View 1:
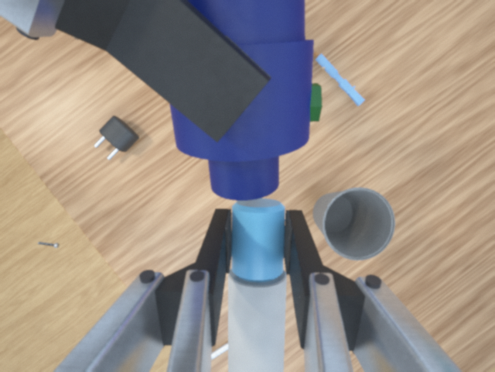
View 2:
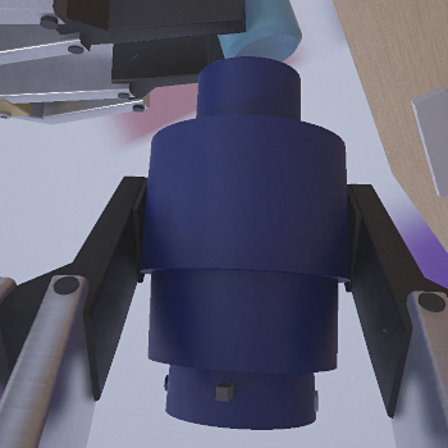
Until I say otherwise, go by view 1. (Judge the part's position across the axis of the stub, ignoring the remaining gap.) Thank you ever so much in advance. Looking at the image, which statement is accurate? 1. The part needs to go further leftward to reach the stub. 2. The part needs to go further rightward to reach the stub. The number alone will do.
2
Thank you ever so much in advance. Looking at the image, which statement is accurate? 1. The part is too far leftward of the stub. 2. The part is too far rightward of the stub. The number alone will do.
1
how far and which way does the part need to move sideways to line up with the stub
6 mm right
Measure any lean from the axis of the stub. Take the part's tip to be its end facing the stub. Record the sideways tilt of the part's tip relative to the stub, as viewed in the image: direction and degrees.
Right, 3°
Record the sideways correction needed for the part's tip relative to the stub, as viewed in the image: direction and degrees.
Left, 3°
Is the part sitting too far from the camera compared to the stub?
No
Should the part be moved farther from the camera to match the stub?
Yes
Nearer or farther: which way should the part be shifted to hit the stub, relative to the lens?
Farther
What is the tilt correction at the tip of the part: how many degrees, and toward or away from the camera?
17° toward the camera
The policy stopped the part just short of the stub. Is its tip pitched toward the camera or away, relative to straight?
Its tip is pitched away from the camera.
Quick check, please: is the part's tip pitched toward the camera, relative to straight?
No
